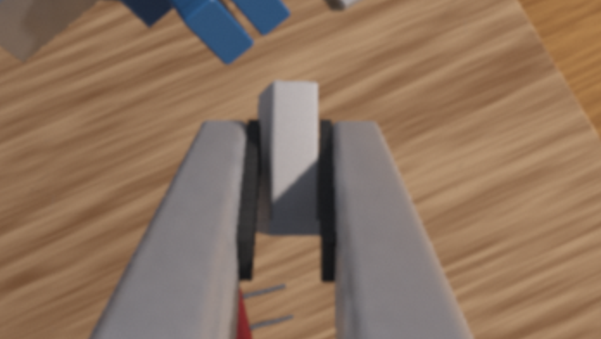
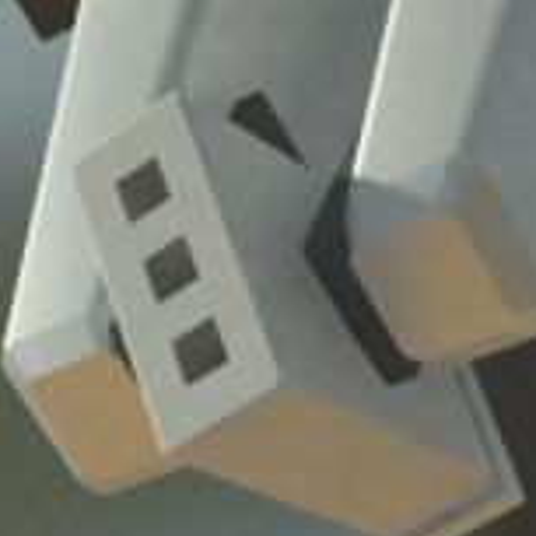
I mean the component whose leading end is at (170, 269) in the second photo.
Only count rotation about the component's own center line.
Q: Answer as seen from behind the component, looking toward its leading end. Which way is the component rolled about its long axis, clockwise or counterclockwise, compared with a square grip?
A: Clockwise
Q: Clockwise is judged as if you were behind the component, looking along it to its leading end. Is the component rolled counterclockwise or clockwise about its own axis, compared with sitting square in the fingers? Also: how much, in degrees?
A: Clockwise, 10.7°
